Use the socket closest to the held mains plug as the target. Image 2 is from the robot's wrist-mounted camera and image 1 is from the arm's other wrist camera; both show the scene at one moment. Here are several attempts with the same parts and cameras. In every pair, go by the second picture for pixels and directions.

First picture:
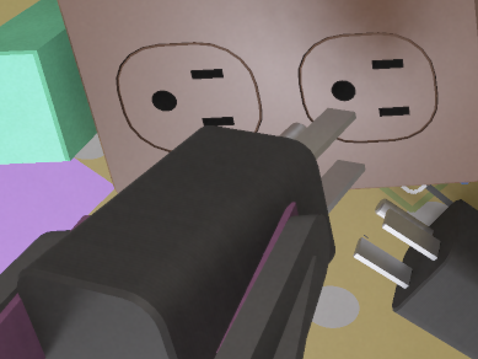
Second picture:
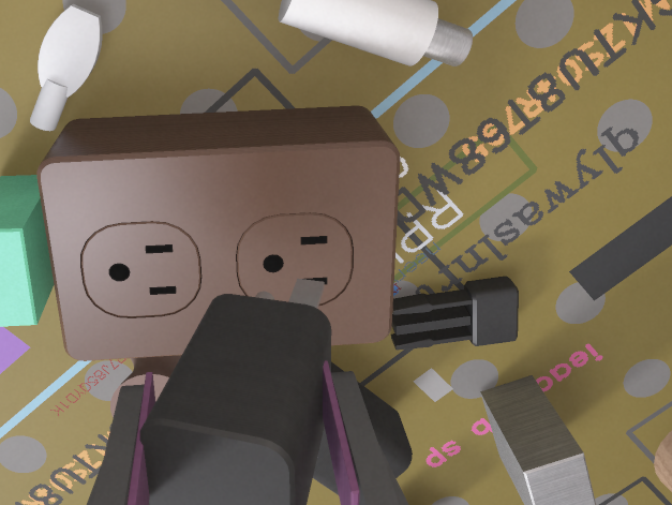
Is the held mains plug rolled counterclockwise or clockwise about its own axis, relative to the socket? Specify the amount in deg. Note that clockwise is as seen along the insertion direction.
0°
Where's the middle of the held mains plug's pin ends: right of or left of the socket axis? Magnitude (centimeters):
0.33 cm left
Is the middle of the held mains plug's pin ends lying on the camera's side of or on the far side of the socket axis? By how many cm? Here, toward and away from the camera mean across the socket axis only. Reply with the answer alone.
0.30 cm to the camera's side
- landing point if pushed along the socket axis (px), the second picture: (281, 255)

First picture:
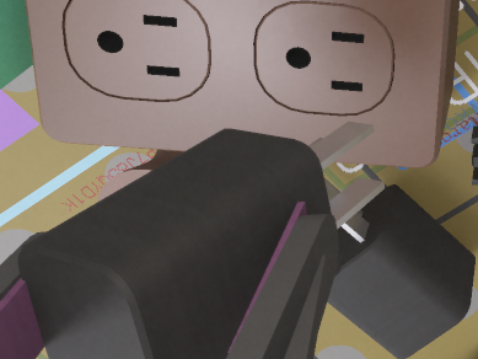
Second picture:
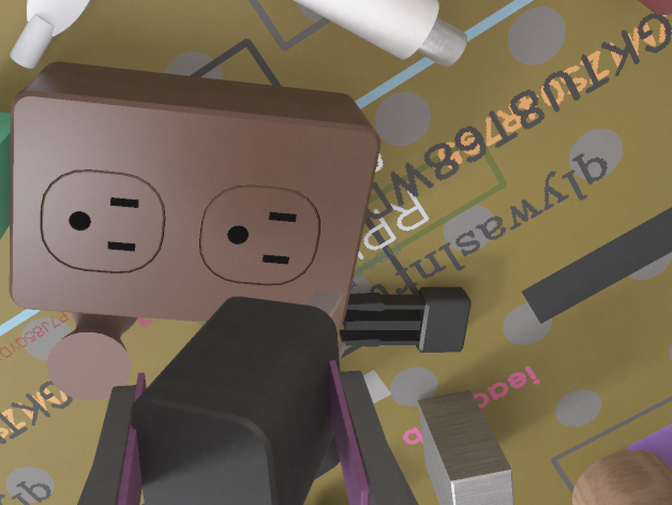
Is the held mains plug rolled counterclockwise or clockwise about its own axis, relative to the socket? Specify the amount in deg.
14° counterclockwise
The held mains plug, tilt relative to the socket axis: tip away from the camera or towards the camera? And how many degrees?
8° away
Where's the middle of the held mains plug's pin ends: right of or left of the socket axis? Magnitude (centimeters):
0.85 cm right
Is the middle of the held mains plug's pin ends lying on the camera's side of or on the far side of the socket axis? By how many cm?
0.99 cm to the far side
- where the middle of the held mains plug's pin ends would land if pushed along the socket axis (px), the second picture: (297, 262)

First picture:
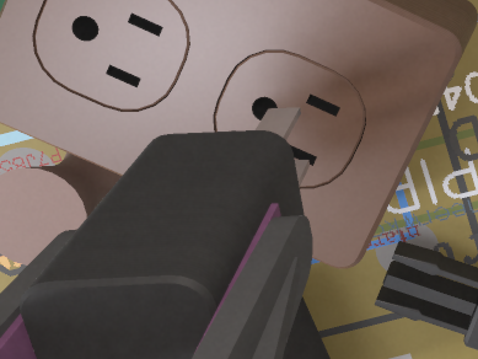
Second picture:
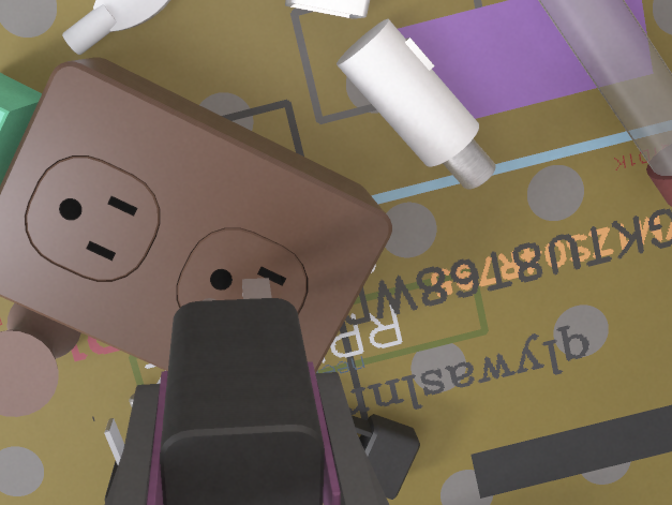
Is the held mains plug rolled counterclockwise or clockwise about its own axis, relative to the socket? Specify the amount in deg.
28° counterclockwise
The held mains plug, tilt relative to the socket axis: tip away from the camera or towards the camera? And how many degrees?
11° towards
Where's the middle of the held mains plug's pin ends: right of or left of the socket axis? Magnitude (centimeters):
0.20 cm left
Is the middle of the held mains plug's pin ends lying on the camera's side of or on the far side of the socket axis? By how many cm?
0.03 cm to the far side
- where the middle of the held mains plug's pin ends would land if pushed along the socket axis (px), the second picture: (234, 290)

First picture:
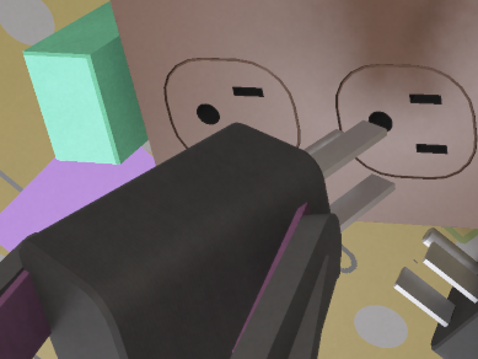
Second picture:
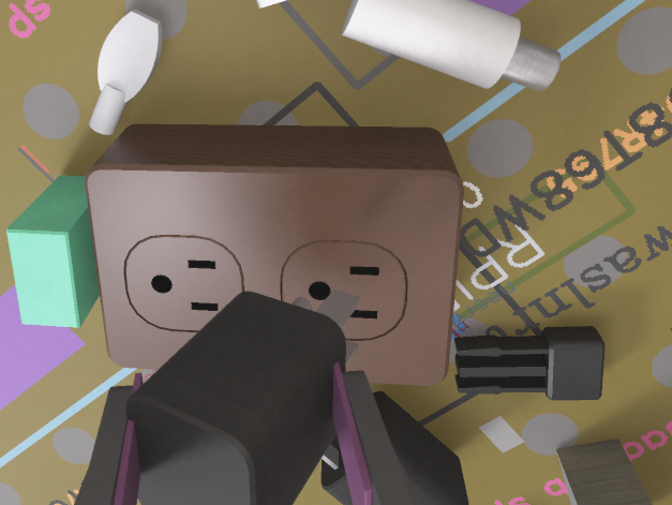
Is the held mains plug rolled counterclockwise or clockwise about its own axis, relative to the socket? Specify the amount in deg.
0°
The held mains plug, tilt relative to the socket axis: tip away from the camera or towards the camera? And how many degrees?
0°
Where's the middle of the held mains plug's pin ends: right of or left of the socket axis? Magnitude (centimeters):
0.38 cm left
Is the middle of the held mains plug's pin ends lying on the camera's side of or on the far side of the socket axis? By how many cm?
0.33 cm to the camera's side
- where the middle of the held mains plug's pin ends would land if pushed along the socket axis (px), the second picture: (327, 280)

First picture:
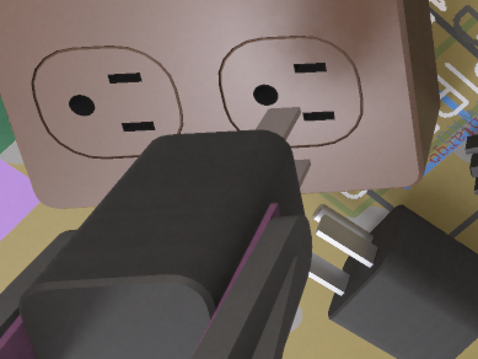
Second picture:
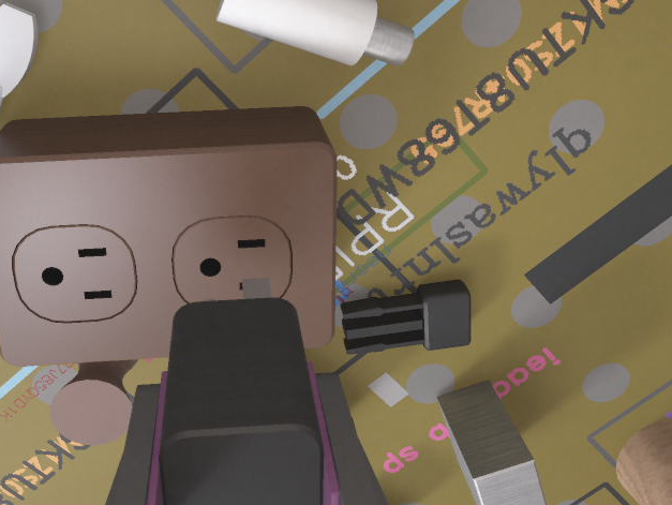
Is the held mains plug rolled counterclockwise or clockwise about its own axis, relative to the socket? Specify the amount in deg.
0°
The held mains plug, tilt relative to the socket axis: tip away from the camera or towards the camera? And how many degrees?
0°
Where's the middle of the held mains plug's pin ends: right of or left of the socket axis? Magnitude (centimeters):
0.00 cm
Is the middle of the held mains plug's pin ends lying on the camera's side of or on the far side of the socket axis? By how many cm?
0.00 cm
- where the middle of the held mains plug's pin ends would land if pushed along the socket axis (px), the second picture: (232, 266)
